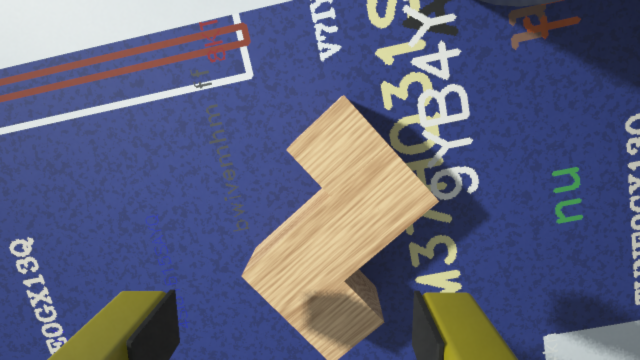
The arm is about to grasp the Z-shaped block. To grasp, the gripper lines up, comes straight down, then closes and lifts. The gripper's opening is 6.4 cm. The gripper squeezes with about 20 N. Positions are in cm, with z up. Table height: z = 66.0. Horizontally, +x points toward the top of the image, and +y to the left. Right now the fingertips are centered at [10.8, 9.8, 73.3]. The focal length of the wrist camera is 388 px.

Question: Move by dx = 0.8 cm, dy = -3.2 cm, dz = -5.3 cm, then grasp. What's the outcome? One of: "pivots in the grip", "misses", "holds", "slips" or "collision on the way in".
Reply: collision on the way in

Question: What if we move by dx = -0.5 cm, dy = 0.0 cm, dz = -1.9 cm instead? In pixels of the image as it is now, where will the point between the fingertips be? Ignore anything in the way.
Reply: [299, 299]

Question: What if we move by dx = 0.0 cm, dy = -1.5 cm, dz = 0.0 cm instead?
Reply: [347, 317]
